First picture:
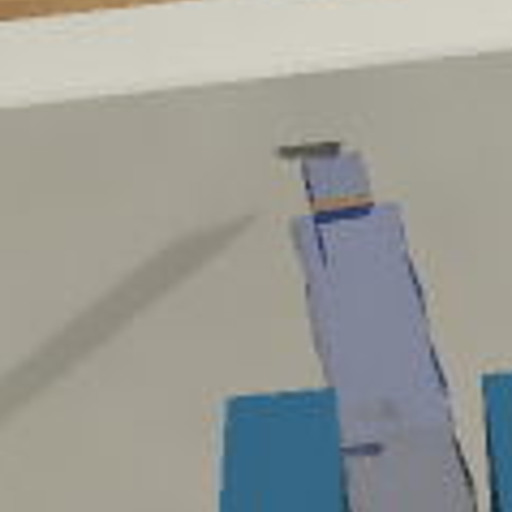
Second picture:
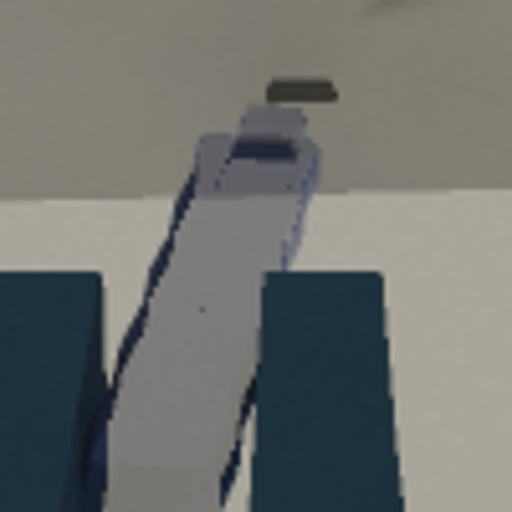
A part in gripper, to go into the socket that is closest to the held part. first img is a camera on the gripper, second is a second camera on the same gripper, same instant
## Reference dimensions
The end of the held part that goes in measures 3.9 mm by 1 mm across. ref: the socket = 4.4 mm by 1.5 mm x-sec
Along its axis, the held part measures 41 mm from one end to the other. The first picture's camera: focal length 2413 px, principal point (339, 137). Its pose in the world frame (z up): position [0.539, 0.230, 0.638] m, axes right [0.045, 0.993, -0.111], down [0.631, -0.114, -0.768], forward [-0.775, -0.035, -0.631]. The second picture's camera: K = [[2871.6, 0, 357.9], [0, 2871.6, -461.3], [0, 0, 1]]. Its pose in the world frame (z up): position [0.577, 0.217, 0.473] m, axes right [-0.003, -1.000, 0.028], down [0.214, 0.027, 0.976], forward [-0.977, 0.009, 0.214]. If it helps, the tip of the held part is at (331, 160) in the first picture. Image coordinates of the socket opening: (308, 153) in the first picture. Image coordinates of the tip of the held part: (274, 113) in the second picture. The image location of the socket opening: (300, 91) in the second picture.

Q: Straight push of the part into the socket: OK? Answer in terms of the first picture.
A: Not yet. Swing the part's tail end 6 deg left, pivoting on its leading end. Shift the part 1 mm left and 1 mm to the far side. Then push it straight in.
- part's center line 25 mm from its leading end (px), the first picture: (397, 442)
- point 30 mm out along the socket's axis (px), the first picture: (327, 503)
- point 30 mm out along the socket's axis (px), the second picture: (286, 340)
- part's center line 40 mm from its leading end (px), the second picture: (152, 480)
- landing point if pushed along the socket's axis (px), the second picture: (275, 101)
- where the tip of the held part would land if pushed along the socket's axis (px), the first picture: (330, 143)
